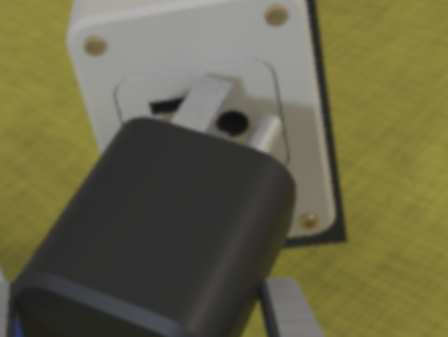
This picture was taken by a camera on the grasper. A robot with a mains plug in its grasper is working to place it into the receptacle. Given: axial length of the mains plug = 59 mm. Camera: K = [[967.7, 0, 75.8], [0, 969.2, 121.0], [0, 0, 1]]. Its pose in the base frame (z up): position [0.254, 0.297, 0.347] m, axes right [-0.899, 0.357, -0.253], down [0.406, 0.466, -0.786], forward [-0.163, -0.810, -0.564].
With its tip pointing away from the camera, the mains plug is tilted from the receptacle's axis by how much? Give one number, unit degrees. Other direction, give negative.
-3
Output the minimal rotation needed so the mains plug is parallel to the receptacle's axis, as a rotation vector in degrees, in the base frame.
[0, 0, 22]
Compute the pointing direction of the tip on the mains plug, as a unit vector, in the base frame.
[-0.76, -0.65, 0.00]
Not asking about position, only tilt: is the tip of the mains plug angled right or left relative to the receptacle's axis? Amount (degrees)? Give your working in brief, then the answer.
Tip at (241, 113)
50 mm back along its center line: (130, 307)
If it were straight, that would be at (252, 314)
The difference has a component of 122.8 px left
At about 6.62 px/mm, that's 122.8 / 6.62 = 18.5 mm
Its tail end leans asin(18.5 / 50) = 22° that way, so its tip points right
Answer: right, 22 deg
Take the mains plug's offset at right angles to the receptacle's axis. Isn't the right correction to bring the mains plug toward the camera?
No
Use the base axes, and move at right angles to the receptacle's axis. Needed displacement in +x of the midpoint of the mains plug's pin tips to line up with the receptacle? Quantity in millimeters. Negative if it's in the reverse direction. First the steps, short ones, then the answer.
Move right ≈ -7.4 mm, along [-0.88, 0.46, -0.14]
Move away from the camera ≈ 5.9 mm, along [0.13, -0.07, -0.99]
x: -7.4 × -0.88 + 5.9 × 0.13 = 7.3 mm
Answer: 7.3
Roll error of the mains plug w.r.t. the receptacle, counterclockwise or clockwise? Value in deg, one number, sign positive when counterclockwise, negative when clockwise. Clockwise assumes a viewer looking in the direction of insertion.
-14
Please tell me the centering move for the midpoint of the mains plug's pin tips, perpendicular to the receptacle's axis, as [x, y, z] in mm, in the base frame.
[7.3, -3.8, -4.8]
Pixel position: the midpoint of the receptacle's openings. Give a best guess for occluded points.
(202, 128)
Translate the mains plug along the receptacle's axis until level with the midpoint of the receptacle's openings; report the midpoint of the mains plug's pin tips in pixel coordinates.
(240, 102)
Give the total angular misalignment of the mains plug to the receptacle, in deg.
22 deg
